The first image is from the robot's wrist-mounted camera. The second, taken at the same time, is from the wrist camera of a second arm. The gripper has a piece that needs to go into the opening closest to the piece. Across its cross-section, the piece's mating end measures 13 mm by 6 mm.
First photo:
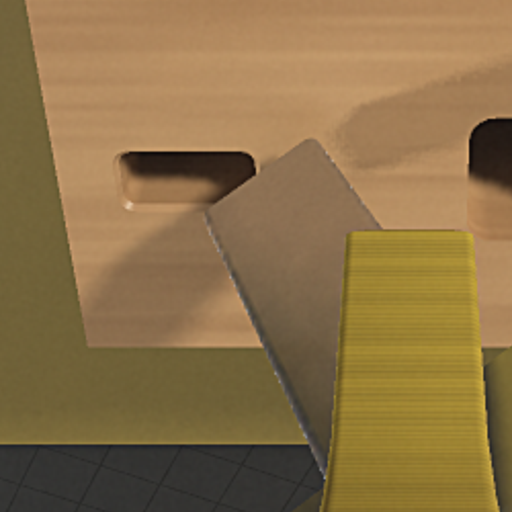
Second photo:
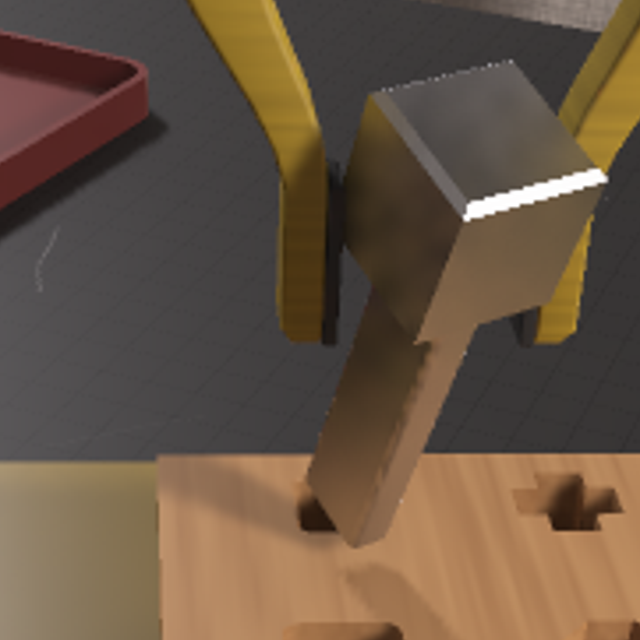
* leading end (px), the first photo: (272, 195)
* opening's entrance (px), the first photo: (188, 181)
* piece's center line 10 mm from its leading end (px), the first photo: (302, 245)
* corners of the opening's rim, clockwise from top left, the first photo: (116, 154), (253, 154), (257, 207), (124, 207)
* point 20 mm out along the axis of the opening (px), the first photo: (151, 321)
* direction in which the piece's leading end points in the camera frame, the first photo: [-0.36, -0.35, 0.87]
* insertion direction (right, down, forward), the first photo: [0.00, -0.51, 0.86]
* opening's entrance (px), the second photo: (321, 503)
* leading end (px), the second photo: (345, 507)
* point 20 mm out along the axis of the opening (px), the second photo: (327, 373)
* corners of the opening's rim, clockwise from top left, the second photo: (294, 477), (339, 477), (349, 529), (301, 530)
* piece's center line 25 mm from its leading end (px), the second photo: (392, 385)
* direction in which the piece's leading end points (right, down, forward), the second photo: [-0.23, 0.49, 0.84]
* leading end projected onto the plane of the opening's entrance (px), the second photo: (343, 539)
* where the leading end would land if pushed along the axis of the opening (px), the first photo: (277, 163)

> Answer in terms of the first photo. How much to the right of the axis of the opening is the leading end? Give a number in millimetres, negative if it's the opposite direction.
8.2

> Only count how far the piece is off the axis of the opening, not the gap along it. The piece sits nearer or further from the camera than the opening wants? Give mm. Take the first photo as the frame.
Nearer, 4.2 mm.

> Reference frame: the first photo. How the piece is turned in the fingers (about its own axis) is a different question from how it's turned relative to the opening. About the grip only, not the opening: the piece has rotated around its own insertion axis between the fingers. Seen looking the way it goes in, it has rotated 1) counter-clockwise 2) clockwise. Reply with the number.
1

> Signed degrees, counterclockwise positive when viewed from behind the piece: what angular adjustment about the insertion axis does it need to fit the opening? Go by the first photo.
-28.3

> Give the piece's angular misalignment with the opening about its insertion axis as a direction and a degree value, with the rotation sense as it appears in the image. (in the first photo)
anticlockwise 28.3 deg

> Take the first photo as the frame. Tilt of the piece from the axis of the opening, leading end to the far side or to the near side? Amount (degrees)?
13.8° to the far side

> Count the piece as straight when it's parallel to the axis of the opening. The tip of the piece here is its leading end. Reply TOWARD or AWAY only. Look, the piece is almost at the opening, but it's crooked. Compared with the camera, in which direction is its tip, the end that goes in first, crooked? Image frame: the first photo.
AWAY

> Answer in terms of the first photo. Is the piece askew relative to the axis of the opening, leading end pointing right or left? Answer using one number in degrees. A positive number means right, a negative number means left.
-18.3

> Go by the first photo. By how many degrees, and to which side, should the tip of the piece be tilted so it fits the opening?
18.3° to the right

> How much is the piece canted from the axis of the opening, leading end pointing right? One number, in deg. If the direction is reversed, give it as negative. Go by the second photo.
-10.9

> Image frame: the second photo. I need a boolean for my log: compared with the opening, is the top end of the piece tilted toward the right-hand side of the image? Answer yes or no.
yes

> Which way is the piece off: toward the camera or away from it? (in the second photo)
Toward the camera, 8.6 mm.

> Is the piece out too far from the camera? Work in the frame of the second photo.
No
